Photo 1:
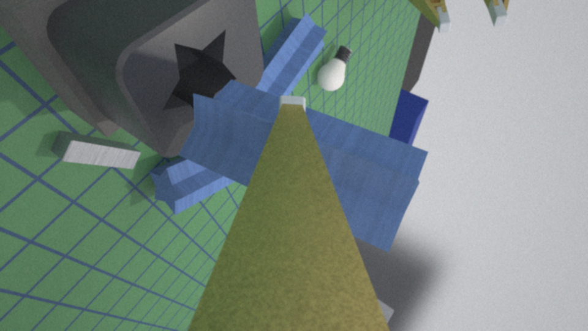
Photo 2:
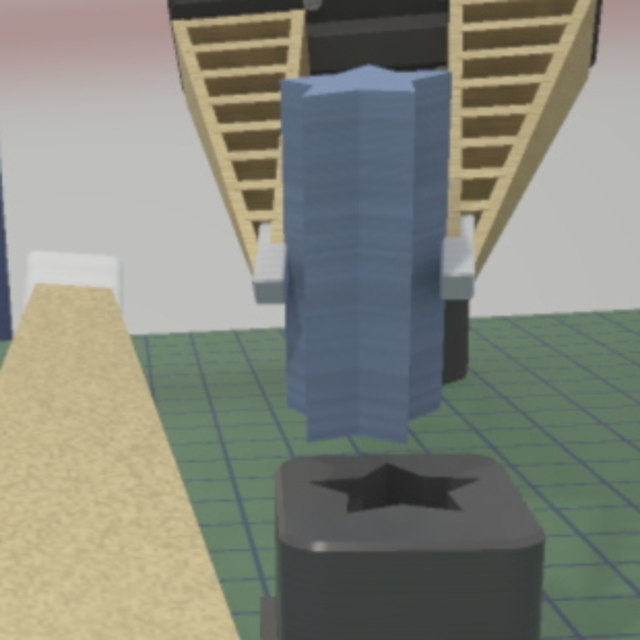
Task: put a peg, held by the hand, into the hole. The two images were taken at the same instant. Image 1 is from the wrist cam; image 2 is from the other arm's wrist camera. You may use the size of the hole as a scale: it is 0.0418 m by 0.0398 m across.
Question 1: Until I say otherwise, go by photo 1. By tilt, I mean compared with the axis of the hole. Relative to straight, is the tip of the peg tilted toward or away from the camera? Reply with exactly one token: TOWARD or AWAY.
TOWARD
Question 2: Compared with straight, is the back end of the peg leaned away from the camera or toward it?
Away from the camera
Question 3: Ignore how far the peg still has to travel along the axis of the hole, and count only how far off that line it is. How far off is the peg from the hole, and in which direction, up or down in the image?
14 mm down
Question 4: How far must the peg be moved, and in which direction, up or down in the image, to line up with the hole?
14 mm up
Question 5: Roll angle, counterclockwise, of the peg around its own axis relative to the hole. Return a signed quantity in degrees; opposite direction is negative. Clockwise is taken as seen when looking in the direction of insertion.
-8
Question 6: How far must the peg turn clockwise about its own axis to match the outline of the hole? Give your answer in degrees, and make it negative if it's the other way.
-8
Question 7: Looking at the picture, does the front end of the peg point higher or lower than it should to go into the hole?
lower
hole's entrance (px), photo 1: x=202, y=78
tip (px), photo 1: x=211, y=124
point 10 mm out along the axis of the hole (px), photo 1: x=220, y=88
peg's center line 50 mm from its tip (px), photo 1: x=325, y=171
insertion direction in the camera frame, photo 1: [-0.80, -0.47, 0.36]
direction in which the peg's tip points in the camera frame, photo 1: [-0.89, -0.37, 0.28]
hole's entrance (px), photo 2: x=396, y=488
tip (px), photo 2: x=361, y=417
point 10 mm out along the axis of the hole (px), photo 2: x=396, y=448
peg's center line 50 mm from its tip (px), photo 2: x=362, y=214
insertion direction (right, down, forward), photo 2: [0.06, 0.95, 0.30]
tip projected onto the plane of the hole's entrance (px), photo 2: x=360, y=474
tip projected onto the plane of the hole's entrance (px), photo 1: x=185, y=108
